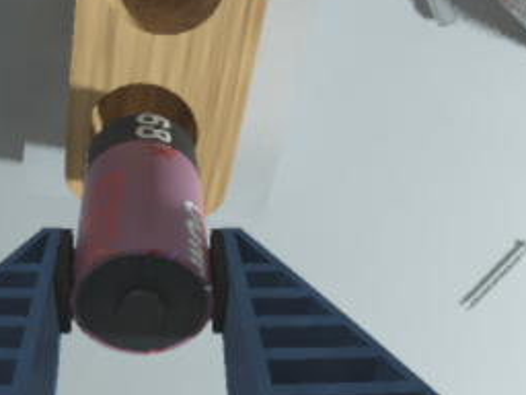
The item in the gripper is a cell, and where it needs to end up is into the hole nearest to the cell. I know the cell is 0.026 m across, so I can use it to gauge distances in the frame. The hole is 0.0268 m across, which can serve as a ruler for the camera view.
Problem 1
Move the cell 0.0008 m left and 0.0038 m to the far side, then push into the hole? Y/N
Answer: No. That move goes the wrong way. Swing the cell's back end 5 deg left, pivoting on its tip. Shift the cell 0.0008 m left and 0.0038 m to the near side. Then guide it straight in.
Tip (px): (141, 161)
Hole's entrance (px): (143, 133)
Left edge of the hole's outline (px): (89, 124)
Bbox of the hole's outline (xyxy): [88, 82, 198, 179]
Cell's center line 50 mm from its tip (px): (141, 306)
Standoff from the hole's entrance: 0.0074 m
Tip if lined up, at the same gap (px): (140, 147)
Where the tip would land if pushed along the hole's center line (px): (144, 147)
